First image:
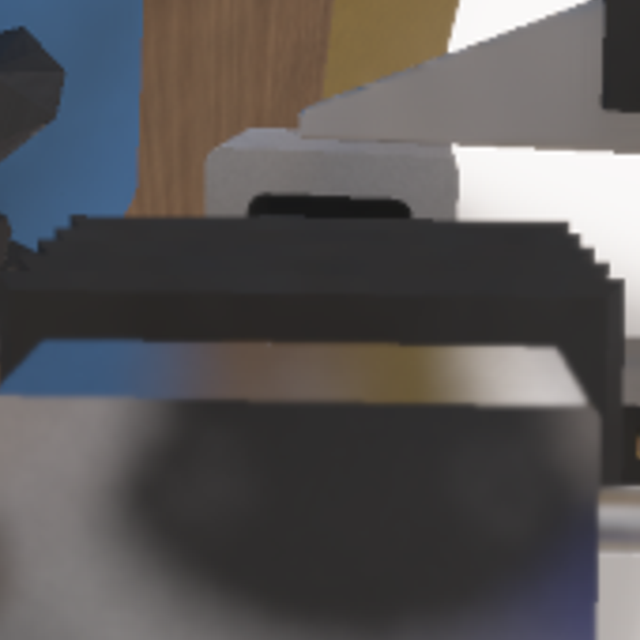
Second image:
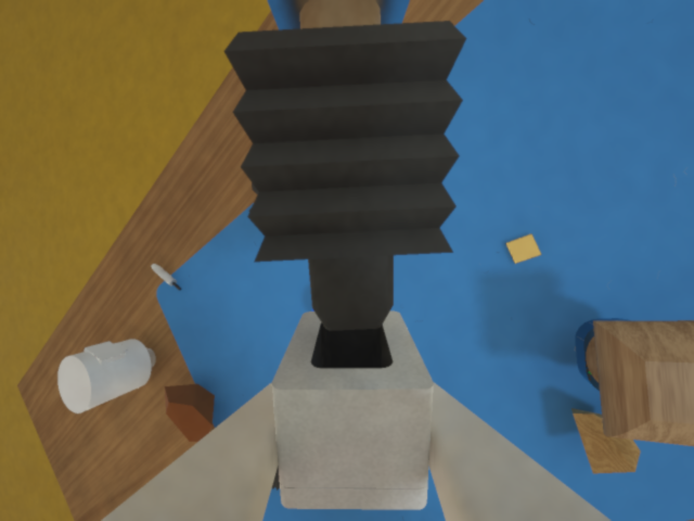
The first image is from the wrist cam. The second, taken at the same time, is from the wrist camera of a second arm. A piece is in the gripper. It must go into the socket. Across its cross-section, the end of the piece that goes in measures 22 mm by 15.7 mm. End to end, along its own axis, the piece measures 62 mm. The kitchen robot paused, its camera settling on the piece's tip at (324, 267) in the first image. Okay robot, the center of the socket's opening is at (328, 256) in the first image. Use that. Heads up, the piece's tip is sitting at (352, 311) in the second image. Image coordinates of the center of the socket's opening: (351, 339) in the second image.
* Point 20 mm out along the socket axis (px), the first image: (311, 298)
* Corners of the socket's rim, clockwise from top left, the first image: (247, 191), (413, 199), (409, 321), (244, 311)
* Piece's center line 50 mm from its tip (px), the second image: (341, 59)
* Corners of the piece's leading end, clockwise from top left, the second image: (329, 298), (373, 296), (382, 328), (324, 331)
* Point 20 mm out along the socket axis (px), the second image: (350, 256)
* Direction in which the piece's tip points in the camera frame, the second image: [0.05, 0.96, 0.26]
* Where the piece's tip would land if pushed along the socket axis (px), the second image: (352, 339)
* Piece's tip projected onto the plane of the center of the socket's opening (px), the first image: (329, 253)
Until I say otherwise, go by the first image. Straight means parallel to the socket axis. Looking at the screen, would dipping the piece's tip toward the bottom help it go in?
Yes
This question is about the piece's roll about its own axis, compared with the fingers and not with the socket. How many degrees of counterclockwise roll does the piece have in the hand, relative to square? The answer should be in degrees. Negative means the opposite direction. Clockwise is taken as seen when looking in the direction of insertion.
0
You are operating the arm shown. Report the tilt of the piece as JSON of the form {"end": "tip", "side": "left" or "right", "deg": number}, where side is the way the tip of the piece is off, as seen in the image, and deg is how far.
{"end": "tip", "side": "left", "deg": 4}
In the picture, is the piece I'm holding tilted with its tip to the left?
Yes
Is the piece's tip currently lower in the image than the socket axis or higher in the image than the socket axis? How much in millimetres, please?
Higher, 0.3 mm
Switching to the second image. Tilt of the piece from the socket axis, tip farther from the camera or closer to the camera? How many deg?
Farther, 4 degrees
